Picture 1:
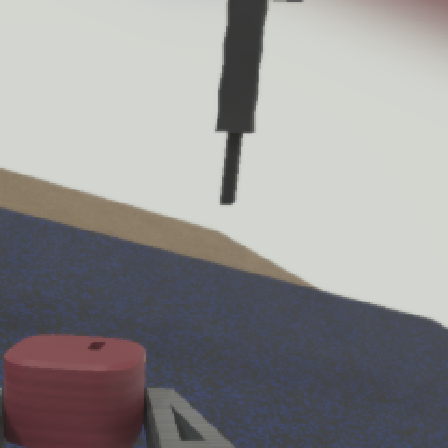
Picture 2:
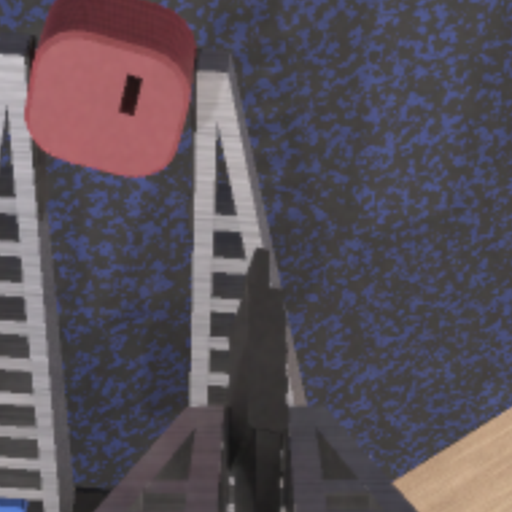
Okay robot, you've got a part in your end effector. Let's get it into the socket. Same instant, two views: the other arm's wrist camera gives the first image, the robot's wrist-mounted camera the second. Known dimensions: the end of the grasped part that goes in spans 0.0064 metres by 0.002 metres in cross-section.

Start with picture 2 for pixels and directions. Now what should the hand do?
Tilt the part's rear end 2.2 deg left, pivoting on its tip. Shift the part 21.9 mm left and 9.0 mm closer to the camera. Then slide it straight in.
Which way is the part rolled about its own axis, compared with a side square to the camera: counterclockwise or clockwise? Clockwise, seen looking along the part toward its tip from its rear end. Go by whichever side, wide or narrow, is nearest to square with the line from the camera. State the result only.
Clockwise
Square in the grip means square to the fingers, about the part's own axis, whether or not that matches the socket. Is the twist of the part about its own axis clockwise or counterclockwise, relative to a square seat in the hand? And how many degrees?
17.2 deg clockwise
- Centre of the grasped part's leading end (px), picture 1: [227, 203]
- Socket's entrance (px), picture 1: [96, 345]
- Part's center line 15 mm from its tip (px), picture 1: [237, 110]
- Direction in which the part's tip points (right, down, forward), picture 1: [-0.05, 0.95, 0.31]
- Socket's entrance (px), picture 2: [130, 95]
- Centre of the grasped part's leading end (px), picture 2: [256, 264]
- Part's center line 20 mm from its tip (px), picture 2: [256, 352]
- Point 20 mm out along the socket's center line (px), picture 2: [117, 164]
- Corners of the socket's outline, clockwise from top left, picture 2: [127, 73], [143, 78], [134, 116], [118, 112]
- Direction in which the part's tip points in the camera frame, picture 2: [-0.02, -0.72, 0.70]
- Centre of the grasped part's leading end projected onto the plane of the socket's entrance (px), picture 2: [261, 165]
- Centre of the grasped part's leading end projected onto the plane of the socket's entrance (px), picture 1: [217, 361]
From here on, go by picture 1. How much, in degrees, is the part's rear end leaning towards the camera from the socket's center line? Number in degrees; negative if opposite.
0.8
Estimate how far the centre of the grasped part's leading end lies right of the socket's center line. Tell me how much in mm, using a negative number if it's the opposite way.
22.0
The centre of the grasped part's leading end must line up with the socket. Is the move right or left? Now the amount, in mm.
22.0 mm left
